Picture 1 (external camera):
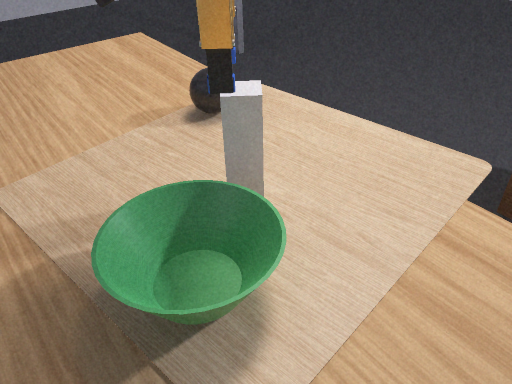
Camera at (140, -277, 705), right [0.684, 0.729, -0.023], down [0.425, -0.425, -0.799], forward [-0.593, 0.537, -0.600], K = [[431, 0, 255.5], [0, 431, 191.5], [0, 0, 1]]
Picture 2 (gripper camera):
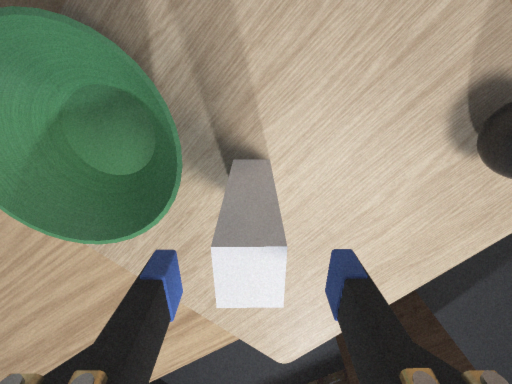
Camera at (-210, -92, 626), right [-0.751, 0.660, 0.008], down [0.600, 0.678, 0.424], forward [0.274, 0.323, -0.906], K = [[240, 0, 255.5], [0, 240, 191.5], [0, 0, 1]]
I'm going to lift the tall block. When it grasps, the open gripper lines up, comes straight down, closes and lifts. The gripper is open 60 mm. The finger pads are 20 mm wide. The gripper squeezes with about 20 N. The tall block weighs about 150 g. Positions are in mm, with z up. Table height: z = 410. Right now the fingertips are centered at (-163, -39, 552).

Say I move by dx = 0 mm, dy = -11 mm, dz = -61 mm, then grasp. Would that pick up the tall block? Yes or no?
Yes
